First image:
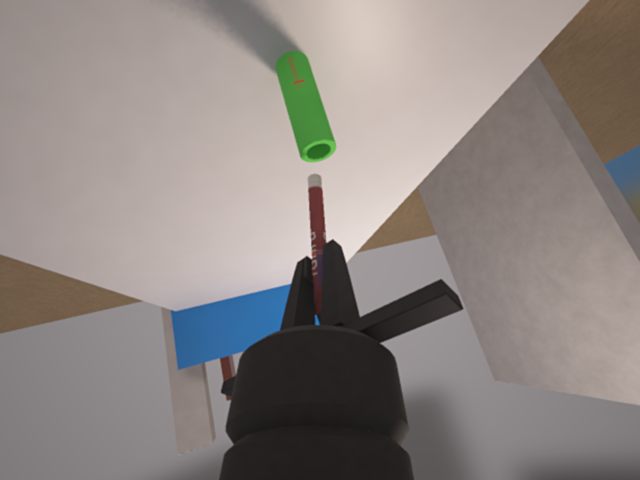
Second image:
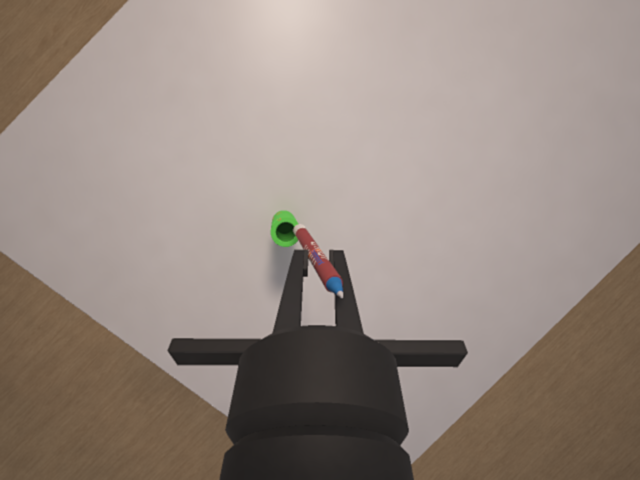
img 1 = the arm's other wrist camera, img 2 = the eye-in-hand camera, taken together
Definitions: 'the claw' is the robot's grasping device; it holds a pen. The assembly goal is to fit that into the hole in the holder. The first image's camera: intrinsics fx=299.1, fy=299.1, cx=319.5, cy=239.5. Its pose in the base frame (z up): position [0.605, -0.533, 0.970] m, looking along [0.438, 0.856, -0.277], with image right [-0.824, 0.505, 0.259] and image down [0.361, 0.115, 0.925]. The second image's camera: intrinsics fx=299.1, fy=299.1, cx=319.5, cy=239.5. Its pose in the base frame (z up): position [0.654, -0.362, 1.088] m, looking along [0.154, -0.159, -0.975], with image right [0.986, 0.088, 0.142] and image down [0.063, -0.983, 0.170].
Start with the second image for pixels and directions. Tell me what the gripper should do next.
Tilt the pen's back end 7° to the left and 10° toward the top of the picture, pivoting on its leading end. Shift the pen 8.8 mm to the left and 3.1 mm toward the bottom of the picture. Then guide it straight in.
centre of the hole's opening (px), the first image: x=318, y=151
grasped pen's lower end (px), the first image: x=314, y=176
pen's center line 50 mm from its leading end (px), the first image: x=319, y=258
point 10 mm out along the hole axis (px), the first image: x=323, y=166
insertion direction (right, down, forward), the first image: [-0.26, -0.93, 0.28]
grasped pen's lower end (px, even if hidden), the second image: x=299, y=229
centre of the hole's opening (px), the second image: x=285, y=232
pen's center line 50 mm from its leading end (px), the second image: x=317, y=258
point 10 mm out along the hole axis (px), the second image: x=286, y=234
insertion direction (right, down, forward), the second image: [-0.14, -0.17, 0.98]
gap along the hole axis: 10.5 mm
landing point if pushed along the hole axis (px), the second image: x=298, y=227
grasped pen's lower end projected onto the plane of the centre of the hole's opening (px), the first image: x=310, y=161
